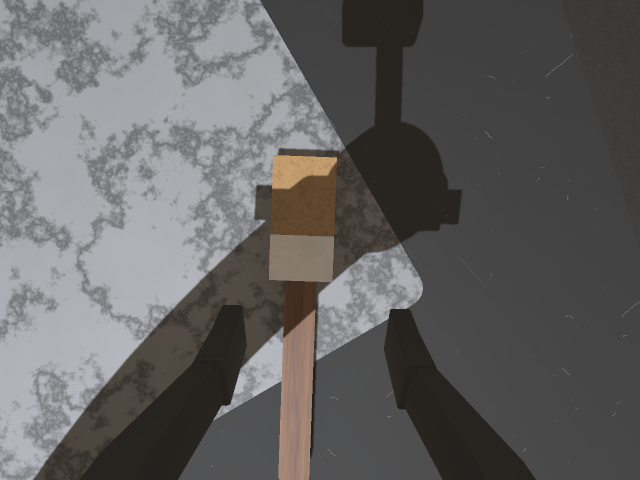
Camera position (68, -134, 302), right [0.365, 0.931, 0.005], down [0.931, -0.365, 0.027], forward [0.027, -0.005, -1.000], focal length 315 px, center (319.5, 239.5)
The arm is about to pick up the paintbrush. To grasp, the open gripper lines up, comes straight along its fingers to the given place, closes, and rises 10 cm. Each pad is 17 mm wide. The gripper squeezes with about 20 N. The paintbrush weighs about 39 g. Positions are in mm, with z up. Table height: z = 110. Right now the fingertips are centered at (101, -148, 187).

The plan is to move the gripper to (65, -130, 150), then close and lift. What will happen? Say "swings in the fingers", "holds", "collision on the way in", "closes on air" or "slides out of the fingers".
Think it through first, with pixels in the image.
Open fingertips: (268, 220) and (376, 223)
Their height above the table: 40 mm
Way in: clear.
Between the pads: nothing. They close 27 mm short of it.
Answer: closes on air

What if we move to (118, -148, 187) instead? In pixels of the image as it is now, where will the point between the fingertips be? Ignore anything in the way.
(332, 371)

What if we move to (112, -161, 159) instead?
(297, 342)

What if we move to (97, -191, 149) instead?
(231, 328)

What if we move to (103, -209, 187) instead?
(162, 394)
